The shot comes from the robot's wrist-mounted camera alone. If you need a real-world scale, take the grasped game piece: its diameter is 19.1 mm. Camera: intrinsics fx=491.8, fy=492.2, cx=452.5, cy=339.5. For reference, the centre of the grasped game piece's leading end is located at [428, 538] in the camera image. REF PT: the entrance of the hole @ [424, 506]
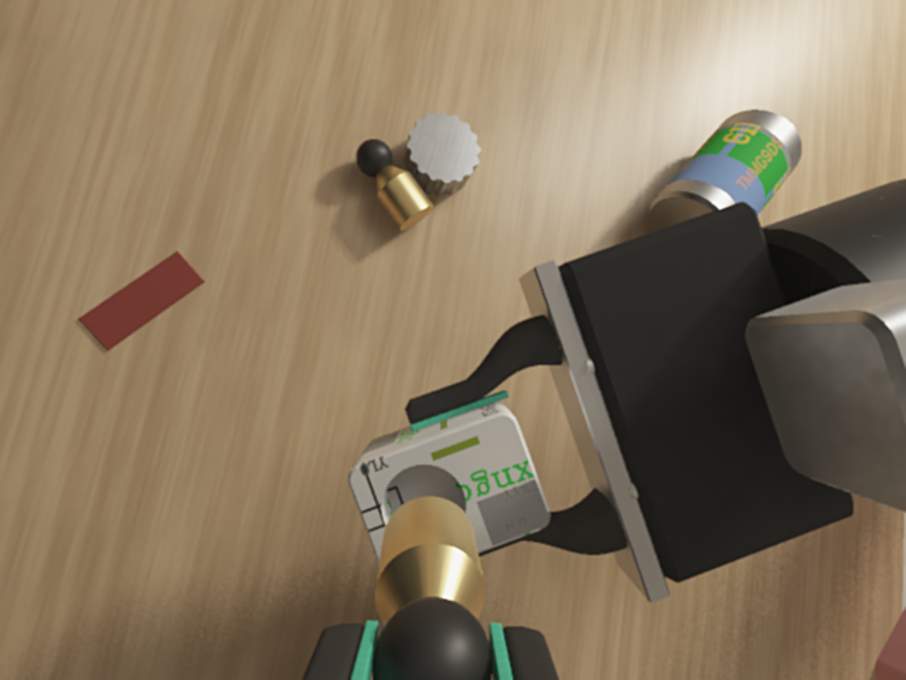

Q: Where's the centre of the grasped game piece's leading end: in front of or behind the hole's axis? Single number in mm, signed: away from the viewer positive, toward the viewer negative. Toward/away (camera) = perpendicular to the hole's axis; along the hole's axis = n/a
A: +2.4

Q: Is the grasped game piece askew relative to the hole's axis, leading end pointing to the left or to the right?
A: left

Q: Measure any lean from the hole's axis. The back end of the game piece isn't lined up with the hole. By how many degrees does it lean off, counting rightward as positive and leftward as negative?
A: +3°

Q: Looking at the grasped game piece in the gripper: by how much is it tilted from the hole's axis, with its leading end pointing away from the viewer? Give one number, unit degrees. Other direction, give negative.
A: -6

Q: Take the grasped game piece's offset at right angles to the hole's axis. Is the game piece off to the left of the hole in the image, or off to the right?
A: It's off to the right.

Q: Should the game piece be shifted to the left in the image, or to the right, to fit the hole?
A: It should be shifted to the left.
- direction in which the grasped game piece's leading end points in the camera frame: [-0.07, -0.12, 0.99]
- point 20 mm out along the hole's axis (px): [420, 542]
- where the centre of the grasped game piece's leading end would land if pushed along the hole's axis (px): [430, 517]
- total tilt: 7°
